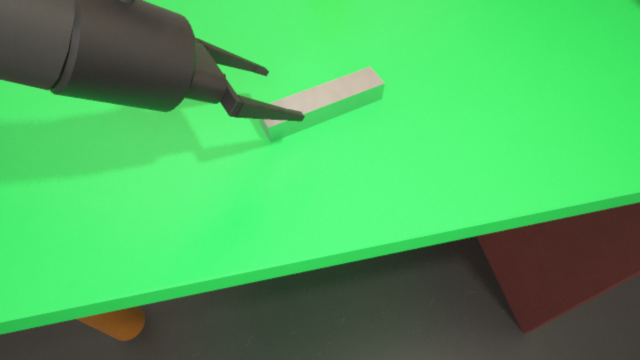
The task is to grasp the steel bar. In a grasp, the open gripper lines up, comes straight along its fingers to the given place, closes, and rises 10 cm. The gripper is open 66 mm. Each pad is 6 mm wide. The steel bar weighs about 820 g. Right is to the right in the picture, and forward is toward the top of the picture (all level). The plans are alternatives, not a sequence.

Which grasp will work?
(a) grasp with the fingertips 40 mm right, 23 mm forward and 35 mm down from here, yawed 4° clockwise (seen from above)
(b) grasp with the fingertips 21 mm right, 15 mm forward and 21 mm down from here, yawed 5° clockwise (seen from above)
(a)

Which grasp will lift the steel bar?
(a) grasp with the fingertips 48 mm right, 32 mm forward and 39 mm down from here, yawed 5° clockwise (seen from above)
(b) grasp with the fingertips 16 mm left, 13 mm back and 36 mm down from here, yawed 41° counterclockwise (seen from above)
(a)

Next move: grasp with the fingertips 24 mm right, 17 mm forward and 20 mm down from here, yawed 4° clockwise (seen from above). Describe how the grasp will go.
The fingers miss it, and close on air.

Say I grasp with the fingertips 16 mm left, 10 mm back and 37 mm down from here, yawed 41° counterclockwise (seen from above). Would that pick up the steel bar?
No.

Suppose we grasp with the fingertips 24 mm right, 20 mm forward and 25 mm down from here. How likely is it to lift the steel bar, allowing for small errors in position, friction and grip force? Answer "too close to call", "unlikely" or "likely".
too close to call

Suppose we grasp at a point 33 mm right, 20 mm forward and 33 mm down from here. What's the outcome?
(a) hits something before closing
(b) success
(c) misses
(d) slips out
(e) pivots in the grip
b

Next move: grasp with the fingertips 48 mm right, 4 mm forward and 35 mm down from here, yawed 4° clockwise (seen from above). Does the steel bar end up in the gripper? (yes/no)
no
